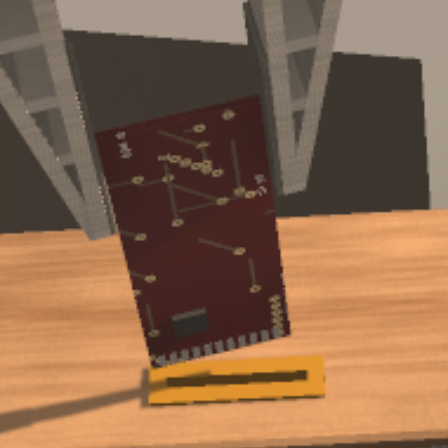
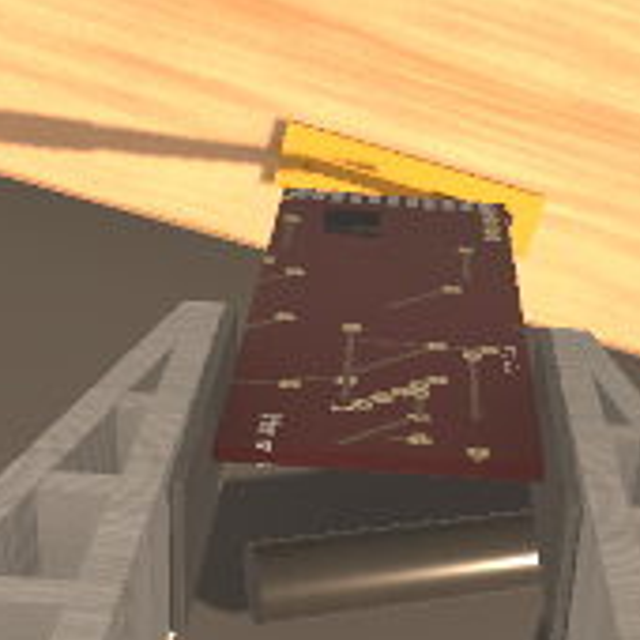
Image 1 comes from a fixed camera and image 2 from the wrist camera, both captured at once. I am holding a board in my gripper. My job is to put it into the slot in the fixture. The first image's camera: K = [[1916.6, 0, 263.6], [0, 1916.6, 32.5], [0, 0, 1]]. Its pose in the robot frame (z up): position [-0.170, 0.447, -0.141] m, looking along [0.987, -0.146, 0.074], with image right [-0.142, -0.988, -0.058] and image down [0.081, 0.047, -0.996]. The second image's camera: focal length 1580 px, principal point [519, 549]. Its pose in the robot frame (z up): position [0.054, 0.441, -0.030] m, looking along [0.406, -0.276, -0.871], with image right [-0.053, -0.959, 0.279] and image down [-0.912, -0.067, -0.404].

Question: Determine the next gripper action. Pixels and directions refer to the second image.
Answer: Twist the board 12° clockwise, as seen from its tail end. Move the board 2 mm right and 1 mm to the far side. Then push it straight in.
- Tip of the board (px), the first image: [221, 349]
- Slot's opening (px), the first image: [236, 379]
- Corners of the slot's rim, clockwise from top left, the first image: [165, 377], [307, 370], [308, 380], [165, 388]
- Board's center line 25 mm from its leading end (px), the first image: [206, 270]
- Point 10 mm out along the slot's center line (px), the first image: [231, 350]
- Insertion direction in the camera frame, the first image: [0.08, 0.63, 0.77]
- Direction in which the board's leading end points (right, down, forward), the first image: [0.08, 0.63, 0.77]
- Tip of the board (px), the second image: [395, 202]
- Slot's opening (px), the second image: [410, 192]
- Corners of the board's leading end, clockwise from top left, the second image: [284, 186], [506, 203], [504, 217], [284, 200]
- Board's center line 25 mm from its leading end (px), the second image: [391, 277]
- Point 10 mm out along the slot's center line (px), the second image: [409, 218]
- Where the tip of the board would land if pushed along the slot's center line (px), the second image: [396, 179]
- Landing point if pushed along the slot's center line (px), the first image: [225, 374]
